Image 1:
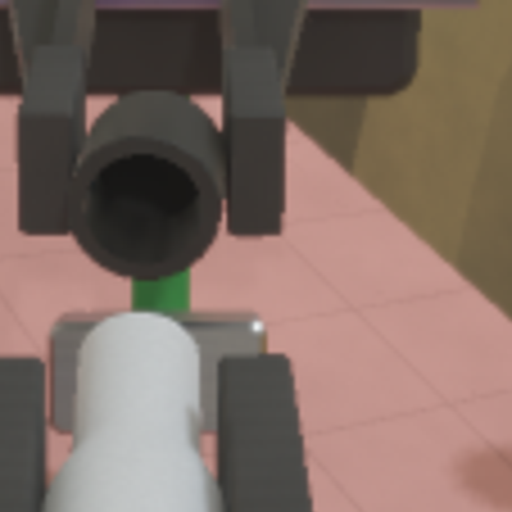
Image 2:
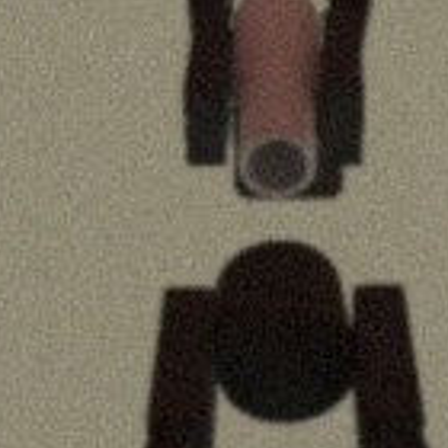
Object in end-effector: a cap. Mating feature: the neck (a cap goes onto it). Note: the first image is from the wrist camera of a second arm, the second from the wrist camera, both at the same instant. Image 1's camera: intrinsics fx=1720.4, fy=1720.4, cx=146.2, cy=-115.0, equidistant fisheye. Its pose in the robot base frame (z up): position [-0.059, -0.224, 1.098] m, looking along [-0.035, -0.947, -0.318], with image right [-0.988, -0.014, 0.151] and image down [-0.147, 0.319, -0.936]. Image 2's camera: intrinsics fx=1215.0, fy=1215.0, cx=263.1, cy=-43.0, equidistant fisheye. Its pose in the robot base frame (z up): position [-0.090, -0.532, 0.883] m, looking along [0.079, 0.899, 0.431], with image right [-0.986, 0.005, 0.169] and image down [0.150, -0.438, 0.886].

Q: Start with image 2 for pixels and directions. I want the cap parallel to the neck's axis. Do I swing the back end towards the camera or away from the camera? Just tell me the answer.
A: away
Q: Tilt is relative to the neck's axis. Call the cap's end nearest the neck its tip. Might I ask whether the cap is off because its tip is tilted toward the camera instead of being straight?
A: No
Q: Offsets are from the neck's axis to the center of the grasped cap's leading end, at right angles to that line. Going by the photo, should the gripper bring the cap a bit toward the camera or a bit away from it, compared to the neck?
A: A bit toward the camera, 2.2 mm.
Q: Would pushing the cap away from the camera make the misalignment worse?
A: Yes
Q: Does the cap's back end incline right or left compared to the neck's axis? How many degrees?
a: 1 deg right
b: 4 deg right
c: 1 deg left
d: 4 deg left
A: b
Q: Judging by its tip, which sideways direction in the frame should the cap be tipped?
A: Right
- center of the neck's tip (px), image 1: [139, 360]
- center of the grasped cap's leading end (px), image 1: [143, 209]
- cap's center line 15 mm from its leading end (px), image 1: [152, 168]
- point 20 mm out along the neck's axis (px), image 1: [142, 262]
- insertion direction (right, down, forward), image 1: [-0.01, 0.32, -0.95]
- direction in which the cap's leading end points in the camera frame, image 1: [-0.08, 0.17, -0.98]
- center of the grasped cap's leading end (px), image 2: [278, 293]
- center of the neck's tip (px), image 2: [277, 166]
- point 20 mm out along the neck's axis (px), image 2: [277, 245]
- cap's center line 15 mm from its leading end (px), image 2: [285, 353]
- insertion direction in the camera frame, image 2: [0.01, -0.44, 0.90]
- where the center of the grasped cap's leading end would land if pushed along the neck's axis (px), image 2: [277, 177]
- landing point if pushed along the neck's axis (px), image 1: [139, 343]
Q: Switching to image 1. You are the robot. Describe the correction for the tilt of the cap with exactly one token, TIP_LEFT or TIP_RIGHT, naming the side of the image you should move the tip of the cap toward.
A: TIP_RIGHT
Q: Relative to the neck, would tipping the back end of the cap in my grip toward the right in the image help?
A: No
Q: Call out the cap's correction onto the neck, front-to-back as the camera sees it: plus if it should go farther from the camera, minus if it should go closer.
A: +2.2 mm
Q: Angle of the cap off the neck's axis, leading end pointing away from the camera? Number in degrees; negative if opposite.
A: -9
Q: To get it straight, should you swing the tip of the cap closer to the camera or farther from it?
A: farther
